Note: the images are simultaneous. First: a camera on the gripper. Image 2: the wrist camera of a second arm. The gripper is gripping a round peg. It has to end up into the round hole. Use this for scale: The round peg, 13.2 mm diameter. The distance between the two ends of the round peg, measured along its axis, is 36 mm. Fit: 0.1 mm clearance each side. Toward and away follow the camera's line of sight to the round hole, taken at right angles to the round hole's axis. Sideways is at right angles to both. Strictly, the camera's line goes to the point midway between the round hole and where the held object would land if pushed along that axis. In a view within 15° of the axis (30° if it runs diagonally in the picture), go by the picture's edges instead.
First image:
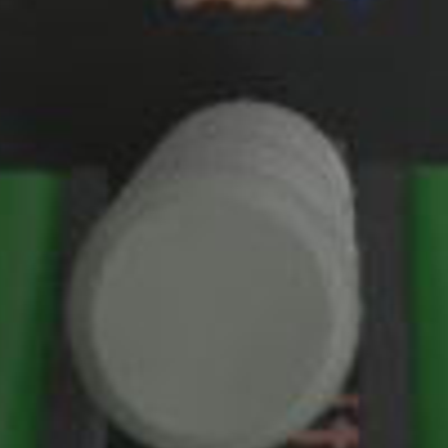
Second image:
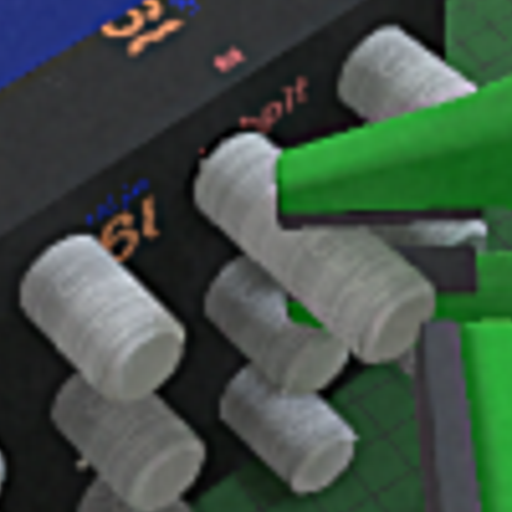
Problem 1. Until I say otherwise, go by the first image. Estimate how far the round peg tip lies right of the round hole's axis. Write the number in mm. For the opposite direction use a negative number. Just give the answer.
0.0
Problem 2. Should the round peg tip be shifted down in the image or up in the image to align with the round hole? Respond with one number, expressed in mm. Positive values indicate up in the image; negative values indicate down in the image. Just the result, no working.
0.0
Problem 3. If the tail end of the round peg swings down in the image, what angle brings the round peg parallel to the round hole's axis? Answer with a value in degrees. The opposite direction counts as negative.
0
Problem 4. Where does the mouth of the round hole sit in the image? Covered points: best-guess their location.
(246, 205)
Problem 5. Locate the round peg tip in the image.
(246, 206)
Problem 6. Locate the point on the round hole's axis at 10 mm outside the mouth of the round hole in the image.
(238, 230)
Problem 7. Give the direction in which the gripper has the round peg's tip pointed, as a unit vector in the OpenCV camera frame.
[-0.01, 0.05, 1.00]
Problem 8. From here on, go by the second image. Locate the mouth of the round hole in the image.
(224, 166)
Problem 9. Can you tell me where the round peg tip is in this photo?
(225, 167)
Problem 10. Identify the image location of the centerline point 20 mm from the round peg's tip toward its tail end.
(320, 252)
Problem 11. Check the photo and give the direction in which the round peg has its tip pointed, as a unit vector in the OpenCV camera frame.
[-0.63, -0.52, 0.58]
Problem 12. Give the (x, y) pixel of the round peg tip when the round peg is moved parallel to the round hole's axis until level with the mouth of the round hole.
(224, 166)
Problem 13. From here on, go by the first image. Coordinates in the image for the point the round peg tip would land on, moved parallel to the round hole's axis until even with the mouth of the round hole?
(246, 205)
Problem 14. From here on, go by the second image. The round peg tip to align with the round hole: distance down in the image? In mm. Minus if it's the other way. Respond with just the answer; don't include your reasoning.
0.0
